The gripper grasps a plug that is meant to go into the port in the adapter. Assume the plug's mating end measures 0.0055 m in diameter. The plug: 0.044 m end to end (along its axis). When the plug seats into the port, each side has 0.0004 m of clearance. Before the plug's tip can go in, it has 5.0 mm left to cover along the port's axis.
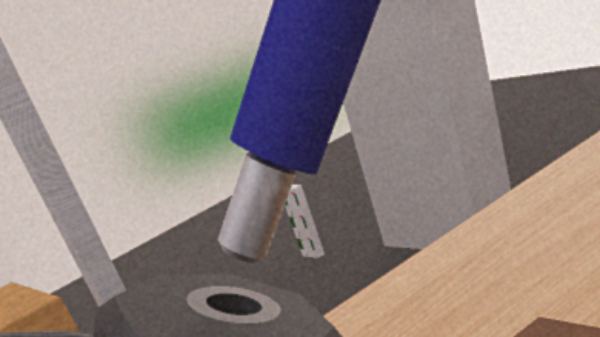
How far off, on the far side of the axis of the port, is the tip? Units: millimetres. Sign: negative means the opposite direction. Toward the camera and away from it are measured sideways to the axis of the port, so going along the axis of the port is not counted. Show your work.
Tip at [239, 255], port at [234, 304]
Gap along the axis ≈ 5.0 mm
Pushed straight in, it lands at [234, 298]
Its miss has a component of 6.4 px to the far side
Scale that way ≈ 3.34 px/mm
Offset = 6.4 / 3.34 = 1.9 mm
Final answer: 1.9
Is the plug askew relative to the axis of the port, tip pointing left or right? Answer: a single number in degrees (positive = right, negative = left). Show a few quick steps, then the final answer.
Tip at [239, 255]
20 mm back along its center line: [304, 66]
If it were straight, that would be at [262, 54]
The difference has a component of 43.4 px right
At about 10.37 px/mm, that's 43.4 / 10.37 = 4.2 mm
Its tail end leans asin(4.2 / 20) = 12° that way, so its tip points left
Final answer: -12
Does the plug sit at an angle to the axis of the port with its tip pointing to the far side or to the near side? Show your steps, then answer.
If it were straight, the plug would be seen about 72° from end-on
It's seen about 76° from end-on
Its tail end leans 76 - 72 = 4° to the far side, so its tip points to the near side
Final answer: near side
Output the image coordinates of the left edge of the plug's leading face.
[223, 249]
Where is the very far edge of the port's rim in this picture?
[235, 294]
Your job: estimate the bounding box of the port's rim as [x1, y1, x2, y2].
[205, 293, 261, 315]
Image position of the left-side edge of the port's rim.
[205, 300]
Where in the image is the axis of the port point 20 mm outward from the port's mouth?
[256, 112]
